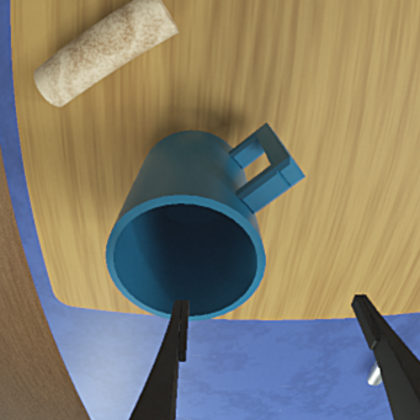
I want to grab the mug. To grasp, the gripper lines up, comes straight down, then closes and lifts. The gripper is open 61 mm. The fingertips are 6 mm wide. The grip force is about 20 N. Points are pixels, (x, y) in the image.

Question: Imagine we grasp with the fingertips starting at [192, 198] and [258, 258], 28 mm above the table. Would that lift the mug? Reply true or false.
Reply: true
